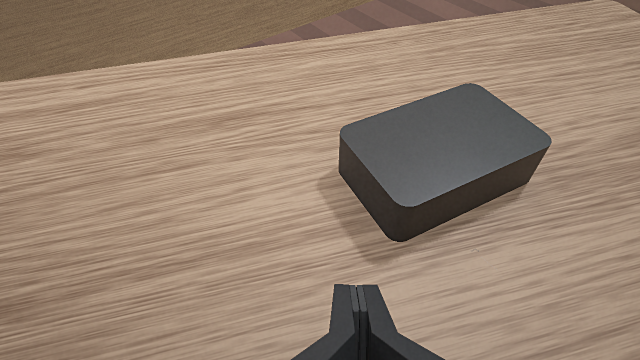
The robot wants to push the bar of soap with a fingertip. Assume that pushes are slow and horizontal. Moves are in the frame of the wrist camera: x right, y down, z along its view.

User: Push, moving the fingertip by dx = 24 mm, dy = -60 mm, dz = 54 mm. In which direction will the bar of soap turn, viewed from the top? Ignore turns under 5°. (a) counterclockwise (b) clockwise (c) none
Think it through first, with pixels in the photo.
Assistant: The push goes from [355, 313] to [395, 146].
In the photo, it goes mostly up.
The center of mass is at [438, 154]. Projected to the push's height, it's at [440, 147].
The push's line passes left of the center of mass.
Pushing up, left of the center of mass, turns it clockwise.
Answer: b

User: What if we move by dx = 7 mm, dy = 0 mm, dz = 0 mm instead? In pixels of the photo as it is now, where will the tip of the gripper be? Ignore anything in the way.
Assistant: [376, 313]
